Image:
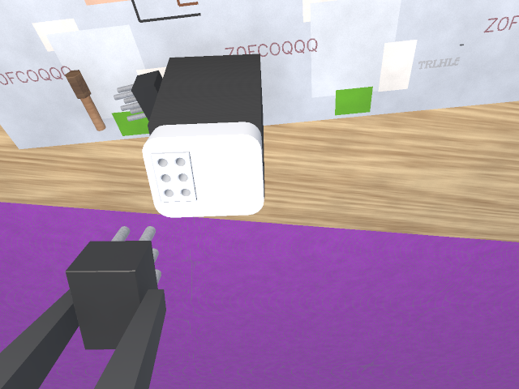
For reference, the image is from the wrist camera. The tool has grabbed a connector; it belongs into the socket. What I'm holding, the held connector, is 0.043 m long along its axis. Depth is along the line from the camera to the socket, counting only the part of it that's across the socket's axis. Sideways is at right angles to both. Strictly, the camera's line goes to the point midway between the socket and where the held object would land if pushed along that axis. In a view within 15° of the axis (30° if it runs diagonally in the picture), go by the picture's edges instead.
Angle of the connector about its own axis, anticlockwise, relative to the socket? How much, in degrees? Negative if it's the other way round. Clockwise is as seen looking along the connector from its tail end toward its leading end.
-2
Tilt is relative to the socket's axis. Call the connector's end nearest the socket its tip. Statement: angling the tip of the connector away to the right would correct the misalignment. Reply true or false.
false
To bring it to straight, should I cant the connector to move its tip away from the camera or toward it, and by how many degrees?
Tip toward the camera, 8°
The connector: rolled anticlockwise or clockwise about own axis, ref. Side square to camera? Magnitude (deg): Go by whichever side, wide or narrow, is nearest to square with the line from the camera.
anticlockwise, 31°
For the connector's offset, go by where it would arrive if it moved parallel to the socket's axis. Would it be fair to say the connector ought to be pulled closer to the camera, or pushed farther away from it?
pushed
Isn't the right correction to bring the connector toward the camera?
No
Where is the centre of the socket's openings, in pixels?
x=174, y=178
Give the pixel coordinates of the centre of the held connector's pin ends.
x=141, y=252
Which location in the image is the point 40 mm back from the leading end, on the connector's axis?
x=111, y=307
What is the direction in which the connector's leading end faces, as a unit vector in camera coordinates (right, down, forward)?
[-0.02, -0.40, 0.92]
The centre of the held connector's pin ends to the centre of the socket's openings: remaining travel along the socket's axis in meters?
0.0877 m
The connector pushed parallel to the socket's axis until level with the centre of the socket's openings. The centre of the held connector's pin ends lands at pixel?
x=176, y=169
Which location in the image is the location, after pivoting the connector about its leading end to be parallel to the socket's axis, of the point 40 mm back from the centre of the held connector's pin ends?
x=112, y=318
